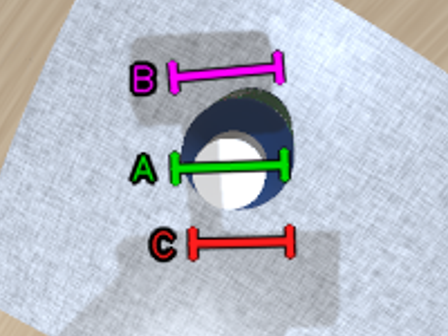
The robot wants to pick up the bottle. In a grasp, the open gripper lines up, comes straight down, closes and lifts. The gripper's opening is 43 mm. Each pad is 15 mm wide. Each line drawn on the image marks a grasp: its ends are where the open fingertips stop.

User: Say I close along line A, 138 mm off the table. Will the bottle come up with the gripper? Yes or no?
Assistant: Yes
